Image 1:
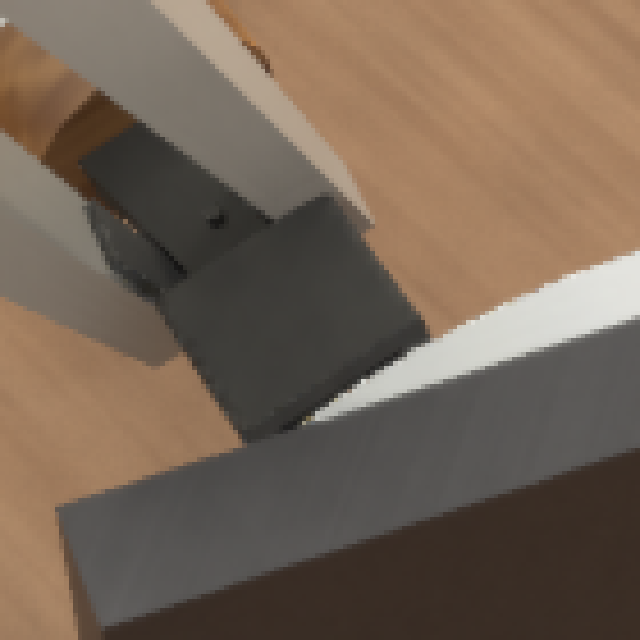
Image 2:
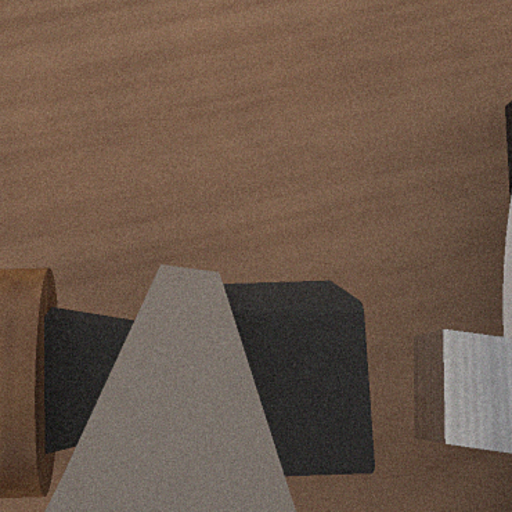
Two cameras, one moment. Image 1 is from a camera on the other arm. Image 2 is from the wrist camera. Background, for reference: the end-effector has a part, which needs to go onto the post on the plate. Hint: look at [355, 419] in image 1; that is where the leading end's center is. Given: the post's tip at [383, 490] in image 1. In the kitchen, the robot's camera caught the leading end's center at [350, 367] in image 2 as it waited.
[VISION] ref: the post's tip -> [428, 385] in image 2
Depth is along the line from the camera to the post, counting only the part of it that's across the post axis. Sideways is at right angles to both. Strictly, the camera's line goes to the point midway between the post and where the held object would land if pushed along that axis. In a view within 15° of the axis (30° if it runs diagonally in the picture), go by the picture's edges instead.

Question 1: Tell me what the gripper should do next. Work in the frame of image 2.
Tilt the part's tail end 9 degrees up in the image, pivoting on its leading end. Turn it 15 degrees counterclockwise, as seen from its tail end. Move the part 1.0 mm down in the image and 2.8 mm toward the camera. Then guide it straight on.
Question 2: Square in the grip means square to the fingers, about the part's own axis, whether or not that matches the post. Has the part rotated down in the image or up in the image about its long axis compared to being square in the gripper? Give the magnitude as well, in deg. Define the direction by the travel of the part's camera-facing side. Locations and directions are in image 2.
Up, 14 degrees
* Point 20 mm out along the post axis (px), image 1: [314, 341]
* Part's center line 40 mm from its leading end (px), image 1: [178, 167]
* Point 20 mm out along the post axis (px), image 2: [291, 366]
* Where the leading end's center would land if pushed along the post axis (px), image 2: [422, 377]
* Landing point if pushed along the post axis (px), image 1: [392, 500]
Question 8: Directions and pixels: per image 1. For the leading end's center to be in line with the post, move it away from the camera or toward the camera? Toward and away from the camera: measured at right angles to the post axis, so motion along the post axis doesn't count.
Toward
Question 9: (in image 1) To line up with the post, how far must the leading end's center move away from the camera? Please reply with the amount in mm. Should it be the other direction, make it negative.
-2.9
